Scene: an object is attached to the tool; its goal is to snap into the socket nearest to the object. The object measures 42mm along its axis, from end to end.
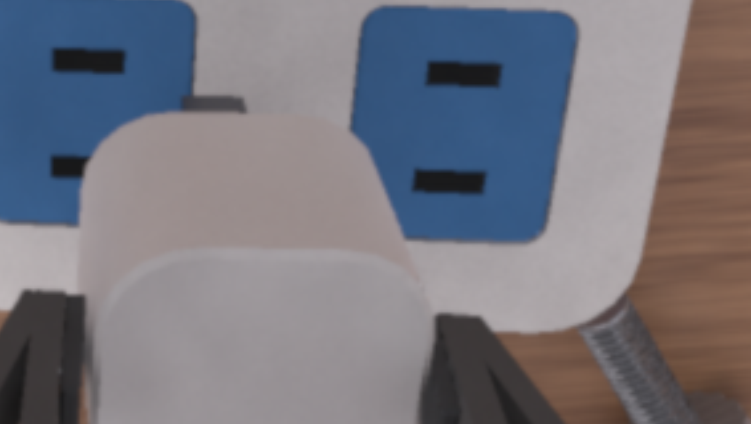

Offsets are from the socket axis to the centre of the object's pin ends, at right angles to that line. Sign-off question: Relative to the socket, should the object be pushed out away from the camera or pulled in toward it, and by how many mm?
In toward the camera, 2 mm

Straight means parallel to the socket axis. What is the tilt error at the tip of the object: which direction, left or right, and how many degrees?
Left, 5°

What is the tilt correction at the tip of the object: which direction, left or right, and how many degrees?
Right, 5°

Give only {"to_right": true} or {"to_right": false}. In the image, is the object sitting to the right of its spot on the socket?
{"to_right": true}

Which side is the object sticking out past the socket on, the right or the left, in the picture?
right

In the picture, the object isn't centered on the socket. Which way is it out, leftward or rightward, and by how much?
Rightward, 13 mm
